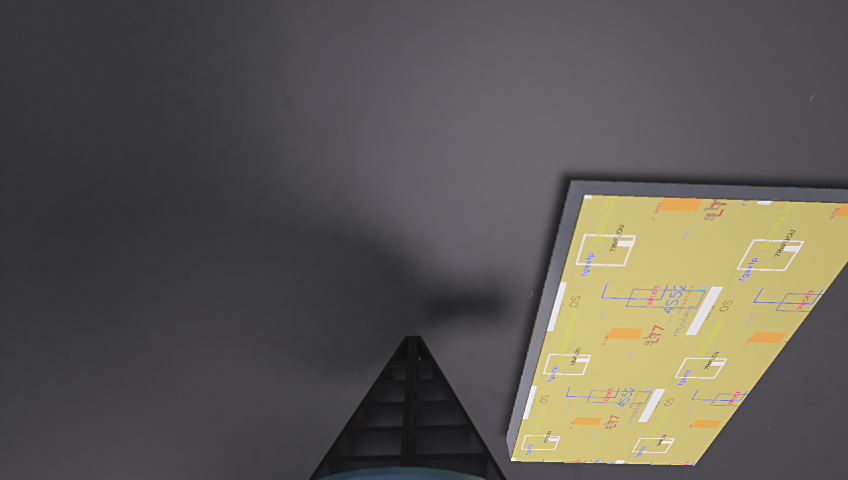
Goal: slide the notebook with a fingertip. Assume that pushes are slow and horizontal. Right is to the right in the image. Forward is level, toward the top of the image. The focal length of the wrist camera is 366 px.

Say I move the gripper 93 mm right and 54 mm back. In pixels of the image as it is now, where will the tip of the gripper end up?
[619, 431]

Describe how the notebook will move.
It slides, and turns counterclockwise by about 35° (seen from above).

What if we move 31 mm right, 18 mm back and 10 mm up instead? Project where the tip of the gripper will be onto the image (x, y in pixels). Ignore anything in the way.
[495, 399]
